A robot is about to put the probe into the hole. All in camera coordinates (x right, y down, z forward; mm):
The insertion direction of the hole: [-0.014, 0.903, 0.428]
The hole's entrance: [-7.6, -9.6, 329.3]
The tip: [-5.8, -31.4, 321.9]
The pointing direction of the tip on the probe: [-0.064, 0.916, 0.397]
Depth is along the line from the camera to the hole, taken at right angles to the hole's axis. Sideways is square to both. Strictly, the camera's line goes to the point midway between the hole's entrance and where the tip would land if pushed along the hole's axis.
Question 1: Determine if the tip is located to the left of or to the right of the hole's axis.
right

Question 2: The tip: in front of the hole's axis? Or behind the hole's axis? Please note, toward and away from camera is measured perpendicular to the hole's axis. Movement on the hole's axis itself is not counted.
behind

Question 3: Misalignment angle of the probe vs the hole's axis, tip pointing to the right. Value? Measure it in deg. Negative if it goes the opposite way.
-3

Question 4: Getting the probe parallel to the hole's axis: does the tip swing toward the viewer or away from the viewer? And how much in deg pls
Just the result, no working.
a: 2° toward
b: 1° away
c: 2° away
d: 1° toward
c
